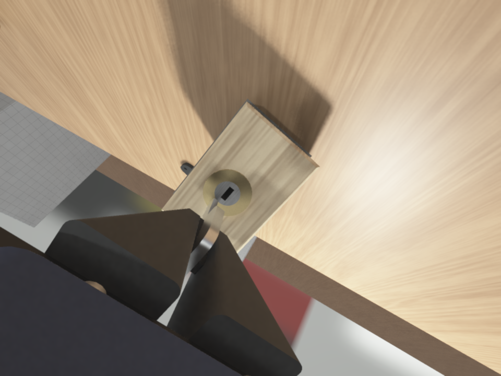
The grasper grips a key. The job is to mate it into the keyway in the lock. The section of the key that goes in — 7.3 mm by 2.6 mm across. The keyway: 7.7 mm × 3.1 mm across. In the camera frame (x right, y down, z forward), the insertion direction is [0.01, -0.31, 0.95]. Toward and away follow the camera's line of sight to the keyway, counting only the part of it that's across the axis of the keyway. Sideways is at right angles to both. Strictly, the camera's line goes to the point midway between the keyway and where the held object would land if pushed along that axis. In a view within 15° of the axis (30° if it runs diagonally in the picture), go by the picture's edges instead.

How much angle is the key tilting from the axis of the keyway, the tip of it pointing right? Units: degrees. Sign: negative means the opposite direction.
+0.1
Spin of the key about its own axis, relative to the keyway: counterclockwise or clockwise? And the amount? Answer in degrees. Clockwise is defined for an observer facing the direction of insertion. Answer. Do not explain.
0.0 degrees
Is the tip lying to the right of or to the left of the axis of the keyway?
left
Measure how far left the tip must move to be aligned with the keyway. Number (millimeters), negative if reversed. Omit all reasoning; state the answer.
-5.5
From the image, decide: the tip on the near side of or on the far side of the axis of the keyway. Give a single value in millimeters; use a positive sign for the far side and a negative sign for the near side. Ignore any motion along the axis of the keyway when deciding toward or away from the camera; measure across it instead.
+7.0
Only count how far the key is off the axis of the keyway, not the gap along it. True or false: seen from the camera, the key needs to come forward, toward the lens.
True
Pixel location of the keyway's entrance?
[227, 193]
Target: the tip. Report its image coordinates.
[213, 202]
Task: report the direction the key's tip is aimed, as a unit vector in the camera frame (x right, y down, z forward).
[0.02, -0.33, 0.94]
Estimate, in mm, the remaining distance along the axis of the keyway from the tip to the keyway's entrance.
0.2 mm
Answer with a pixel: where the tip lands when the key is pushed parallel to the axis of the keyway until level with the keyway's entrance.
[213, 202]
